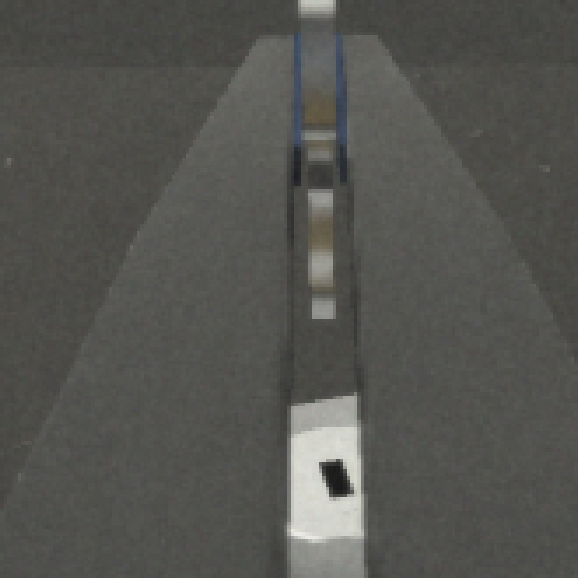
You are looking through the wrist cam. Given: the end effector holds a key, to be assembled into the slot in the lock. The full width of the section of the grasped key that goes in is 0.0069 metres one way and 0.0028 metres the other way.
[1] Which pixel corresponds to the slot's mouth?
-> [336, 479]

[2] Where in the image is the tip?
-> [322, 313]

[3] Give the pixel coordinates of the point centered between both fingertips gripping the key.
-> [318, 50]

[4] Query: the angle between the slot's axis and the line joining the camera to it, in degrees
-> 51°

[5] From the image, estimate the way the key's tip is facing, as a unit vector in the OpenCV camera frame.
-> [0.02, 0.94, 0.34]

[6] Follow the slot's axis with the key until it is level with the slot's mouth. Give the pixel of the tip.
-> [331, 463]

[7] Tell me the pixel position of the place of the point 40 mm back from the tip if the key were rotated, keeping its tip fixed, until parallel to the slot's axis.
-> [305, 12]

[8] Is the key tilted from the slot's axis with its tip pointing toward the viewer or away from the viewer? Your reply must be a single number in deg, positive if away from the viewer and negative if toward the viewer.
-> -1

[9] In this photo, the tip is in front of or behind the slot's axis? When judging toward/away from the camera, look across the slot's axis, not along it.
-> Behind

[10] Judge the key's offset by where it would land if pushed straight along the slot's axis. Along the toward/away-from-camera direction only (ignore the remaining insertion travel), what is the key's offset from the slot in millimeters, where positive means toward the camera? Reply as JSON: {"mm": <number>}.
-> {"mm": -3.1}

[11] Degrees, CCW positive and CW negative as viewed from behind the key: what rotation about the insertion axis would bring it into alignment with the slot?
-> 12°

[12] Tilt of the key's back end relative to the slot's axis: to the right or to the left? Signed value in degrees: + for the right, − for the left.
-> +2

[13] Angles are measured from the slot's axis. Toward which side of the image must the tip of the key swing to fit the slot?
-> Right
